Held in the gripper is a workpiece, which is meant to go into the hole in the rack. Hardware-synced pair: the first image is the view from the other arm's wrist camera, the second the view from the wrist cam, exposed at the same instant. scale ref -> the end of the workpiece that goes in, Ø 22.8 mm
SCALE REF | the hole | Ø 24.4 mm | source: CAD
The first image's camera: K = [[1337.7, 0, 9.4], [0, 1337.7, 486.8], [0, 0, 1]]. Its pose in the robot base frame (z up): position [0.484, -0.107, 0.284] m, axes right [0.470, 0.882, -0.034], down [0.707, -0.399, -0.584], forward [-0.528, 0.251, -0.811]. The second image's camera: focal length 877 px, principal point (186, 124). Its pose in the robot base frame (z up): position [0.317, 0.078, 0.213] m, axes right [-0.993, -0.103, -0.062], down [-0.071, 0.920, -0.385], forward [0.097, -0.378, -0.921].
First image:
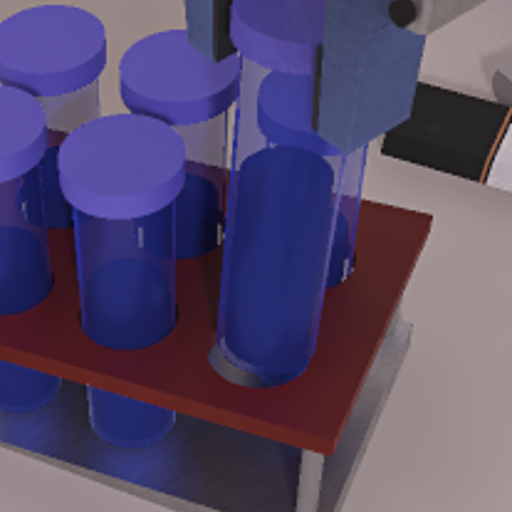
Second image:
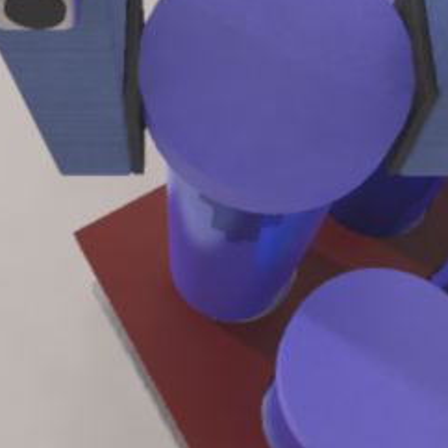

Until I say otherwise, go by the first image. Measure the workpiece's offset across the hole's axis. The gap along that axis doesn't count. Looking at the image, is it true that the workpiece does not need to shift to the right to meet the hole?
Yes
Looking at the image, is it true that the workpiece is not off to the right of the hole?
No
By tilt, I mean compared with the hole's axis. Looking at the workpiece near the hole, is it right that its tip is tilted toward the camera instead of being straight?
Yes
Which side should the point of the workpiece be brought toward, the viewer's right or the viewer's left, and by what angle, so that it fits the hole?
The viewer's right, 2°
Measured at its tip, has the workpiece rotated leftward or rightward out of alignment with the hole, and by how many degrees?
Leftward, 2°
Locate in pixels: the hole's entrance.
(259, 349)
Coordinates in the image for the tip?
(265, 343)
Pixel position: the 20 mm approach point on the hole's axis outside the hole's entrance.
(263, 287)
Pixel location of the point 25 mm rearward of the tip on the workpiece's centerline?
(275, 261)
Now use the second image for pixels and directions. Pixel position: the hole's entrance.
(234, 259)
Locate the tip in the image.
(230, 261)
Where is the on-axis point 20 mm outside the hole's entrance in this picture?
(240, 227)
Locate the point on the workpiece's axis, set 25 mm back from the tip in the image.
(238, 227)
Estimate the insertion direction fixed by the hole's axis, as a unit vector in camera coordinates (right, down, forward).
[0.00, 0.42, 0.91]
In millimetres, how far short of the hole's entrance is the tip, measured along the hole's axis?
2 mm
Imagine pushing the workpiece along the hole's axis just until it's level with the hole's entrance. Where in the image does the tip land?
(229, 264)
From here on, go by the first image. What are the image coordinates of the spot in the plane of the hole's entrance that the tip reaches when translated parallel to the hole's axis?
(265, 349)
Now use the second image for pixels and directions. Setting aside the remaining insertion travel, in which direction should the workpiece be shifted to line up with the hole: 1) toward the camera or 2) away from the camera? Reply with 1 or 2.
2
